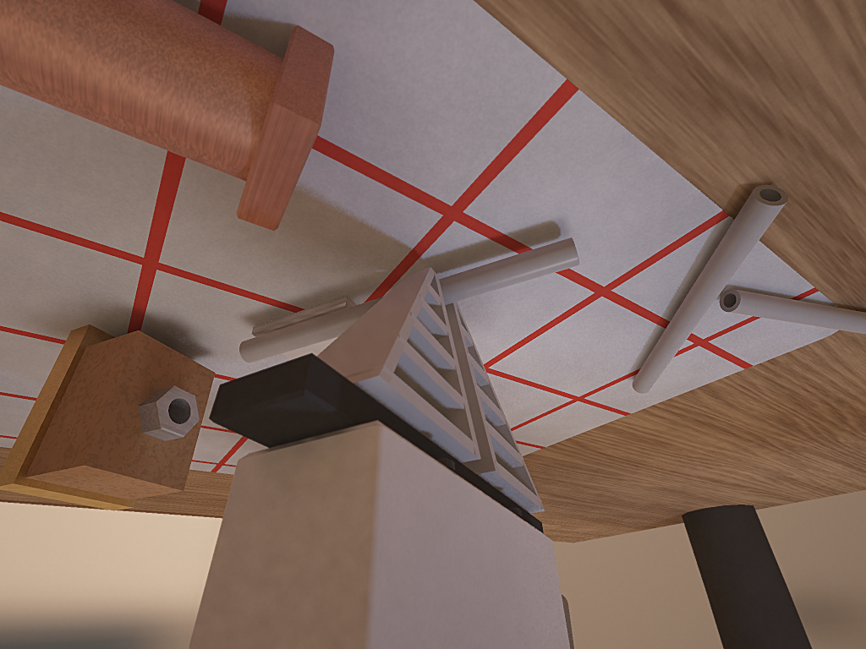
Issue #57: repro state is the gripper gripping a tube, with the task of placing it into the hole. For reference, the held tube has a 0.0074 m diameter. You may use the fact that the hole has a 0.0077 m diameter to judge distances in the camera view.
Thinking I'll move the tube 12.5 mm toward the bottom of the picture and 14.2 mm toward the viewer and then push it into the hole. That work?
Yes. It's already straight, so go ahead.
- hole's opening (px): (179, 411)
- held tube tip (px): (247, 351)
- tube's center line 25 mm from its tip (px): (314, 331)
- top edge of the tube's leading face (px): (244, 340)
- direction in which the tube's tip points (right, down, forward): [-0.92, 0.27, 0.28]
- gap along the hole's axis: 17.0 mm
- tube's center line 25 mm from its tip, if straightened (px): (314, 333)
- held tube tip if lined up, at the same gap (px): (224, 400)
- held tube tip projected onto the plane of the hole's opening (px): (206, 363)
